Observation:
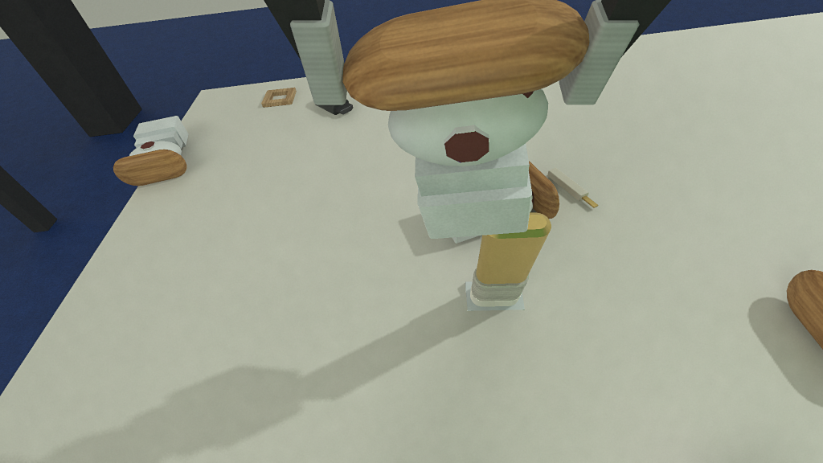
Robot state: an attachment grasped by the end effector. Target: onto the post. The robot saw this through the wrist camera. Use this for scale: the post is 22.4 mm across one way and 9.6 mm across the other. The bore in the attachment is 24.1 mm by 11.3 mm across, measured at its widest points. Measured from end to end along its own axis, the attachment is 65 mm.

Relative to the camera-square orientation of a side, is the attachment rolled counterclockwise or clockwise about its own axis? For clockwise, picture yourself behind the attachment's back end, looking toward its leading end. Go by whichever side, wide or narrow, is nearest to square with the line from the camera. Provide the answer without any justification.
clockwise

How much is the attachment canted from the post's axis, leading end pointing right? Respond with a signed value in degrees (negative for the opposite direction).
+6.8

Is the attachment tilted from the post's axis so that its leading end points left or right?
right

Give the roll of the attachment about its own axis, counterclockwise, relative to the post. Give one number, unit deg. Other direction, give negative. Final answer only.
-1.2

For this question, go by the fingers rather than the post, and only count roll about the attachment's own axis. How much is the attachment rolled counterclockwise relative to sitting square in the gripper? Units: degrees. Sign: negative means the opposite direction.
-1.4
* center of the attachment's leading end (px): [475, 211]
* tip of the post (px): [518, 222]
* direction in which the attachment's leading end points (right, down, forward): [0.20, 0.48, 0.85]
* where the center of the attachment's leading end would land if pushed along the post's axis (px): [475, 214]
